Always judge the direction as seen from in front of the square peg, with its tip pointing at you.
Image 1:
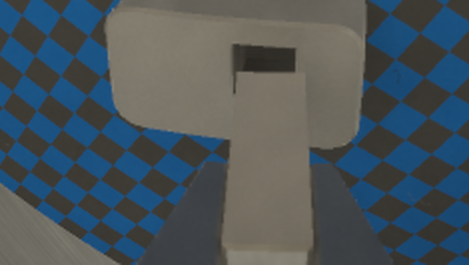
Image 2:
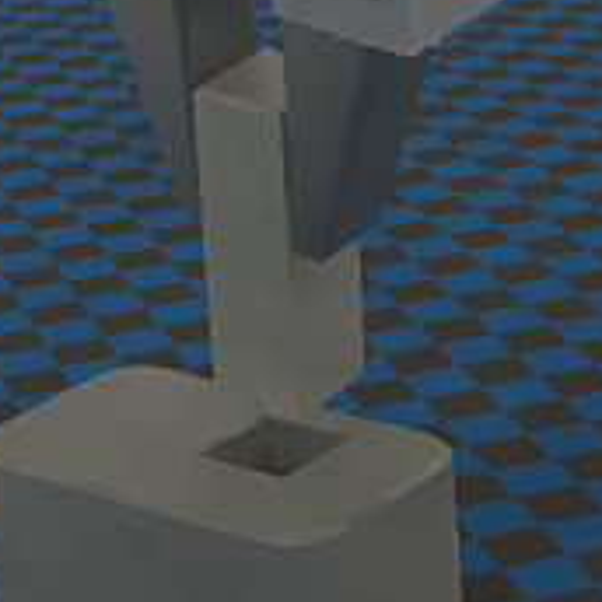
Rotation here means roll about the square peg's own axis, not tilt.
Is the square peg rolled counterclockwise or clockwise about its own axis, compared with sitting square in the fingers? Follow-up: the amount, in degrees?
0 degrees
